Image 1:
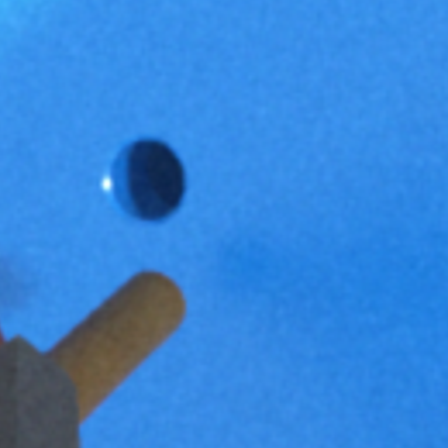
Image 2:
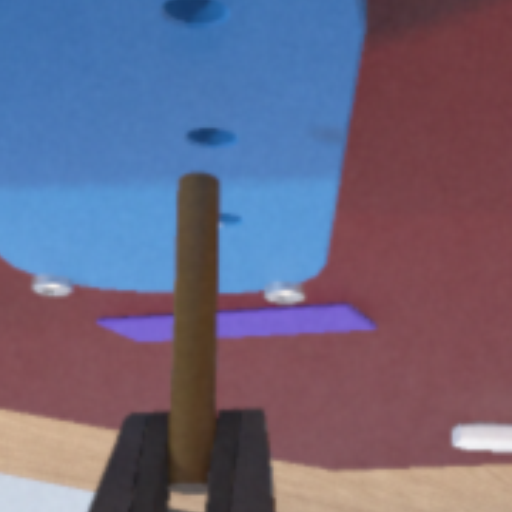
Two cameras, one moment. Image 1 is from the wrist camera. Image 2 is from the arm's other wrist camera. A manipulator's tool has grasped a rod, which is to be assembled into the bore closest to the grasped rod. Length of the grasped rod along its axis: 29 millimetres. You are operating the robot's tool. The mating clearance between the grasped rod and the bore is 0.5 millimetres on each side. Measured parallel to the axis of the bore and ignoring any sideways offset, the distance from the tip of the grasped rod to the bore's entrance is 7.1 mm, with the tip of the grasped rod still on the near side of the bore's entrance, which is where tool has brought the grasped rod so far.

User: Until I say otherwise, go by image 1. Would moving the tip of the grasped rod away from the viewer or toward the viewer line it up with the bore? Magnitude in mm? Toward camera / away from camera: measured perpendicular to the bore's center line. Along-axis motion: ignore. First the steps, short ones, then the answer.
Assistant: Image 1: leading end at (153, 303), bore at (145, 180)
Image 2: leading end at (198, 182), bore at (211, 138)
Let g be the gap along the axis, d the offset away from image 1's camera, and s the offset downward in image 1
s ≈ 6.9 mm
In image 1 it looks 1.6 mm out along the axis: 0.42 g + 0.91 d - 0.06 s = 1.6
In image 2 it looks 4.1 mm out along the axis: 0.93 g + 0.01 d - 0.36 s = 4.1
Solving: g = 7.1 mm, d = -1.1 mm
Answer: away, 1.1 mm
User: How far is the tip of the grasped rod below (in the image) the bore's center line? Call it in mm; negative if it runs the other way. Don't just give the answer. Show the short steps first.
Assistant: Leading end at (153, 303), bore at (145, 180)
Gap along the axis ≈ 7.1 mm
Pushed straight in, it lands at (200, 283)
Its miss has a component of 115.7 px toward the bottom of the picture
Scale that way ≈ 16.66 px/mm
Offset = 115.7 / 16.66 = 6.9 mm
Answer: +6.9
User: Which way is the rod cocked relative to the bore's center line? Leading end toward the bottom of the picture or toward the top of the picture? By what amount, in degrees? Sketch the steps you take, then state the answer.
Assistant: Leading end at (153, 303)
10 mm back along its center line: (87, 365)
If it were straight, that would be at (78, 335)
The difference has a component of 30.8 px toward the bottom of the picture
At about 18.75 px/mm, that's 30.8 / 18.75 = 1.6 mm
Its rear end leans asin(1.6 / 10) = 9° that way, so its leading end points toward the top of the picture
Answer: up, 9 deg
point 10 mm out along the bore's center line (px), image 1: (74, 202)
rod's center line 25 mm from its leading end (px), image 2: (192, 439)
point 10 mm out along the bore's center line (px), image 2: (206, 234)
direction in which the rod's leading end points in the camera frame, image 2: [0.01, -0.94, 0.34]
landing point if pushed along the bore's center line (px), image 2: (202, 111)
